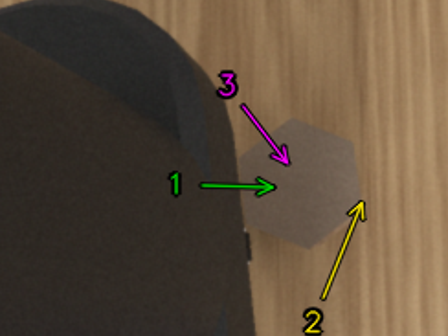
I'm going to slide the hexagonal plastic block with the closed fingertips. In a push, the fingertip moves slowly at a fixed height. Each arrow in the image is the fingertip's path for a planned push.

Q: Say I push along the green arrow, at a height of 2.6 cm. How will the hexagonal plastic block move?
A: It slides along with almost no turn.
